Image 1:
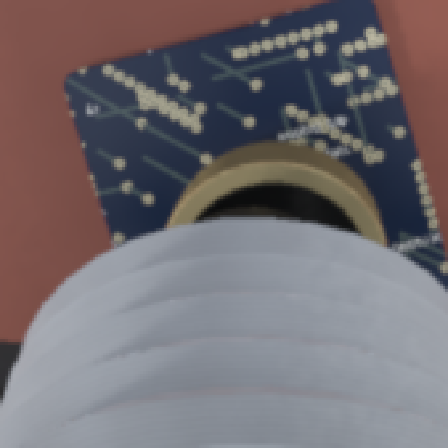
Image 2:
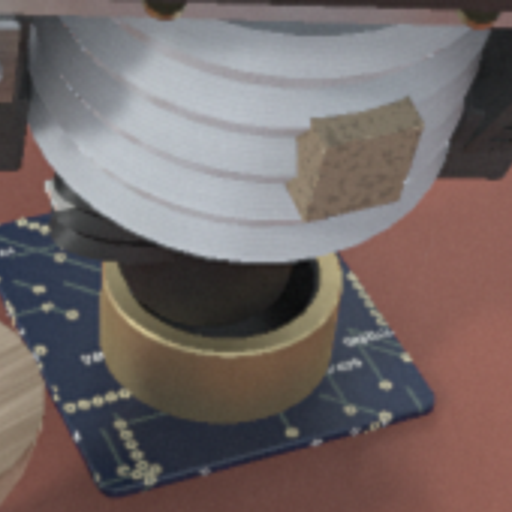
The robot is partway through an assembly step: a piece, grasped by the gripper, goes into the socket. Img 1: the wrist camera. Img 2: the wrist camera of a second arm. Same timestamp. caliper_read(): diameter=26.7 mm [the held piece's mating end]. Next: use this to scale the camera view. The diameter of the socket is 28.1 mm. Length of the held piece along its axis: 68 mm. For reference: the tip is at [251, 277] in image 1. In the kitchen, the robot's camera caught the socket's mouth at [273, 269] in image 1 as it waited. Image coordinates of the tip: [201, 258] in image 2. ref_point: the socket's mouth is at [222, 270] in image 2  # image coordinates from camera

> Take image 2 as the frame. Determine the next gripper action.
Swing the piece's tail end 5° left and 9° farther from the camera, pivoting on its tip. Move the piece 3.2 mm right and 0.8 mm farther from the camera. Then slide it straight in.
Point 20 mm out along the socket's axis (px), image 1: [268, 321]
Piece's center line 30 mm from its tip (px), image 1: [251, 397]
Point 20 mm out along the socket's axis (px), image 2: [232, 159]
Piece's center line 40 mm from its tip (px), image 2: [245, 52]
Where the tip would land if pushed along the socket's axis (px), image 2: [200, 272]
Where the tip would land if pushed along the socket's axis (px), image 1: [252, 270]

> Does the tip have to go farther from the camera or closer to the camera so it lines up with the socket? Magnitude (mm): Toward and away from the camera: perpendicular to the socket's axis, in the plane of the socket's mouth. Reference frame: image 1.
Closer, 0.7 mm

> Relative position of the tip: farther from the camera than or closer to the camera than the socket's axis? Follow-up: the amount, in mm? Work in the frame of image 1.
Farther, 0.7 mm
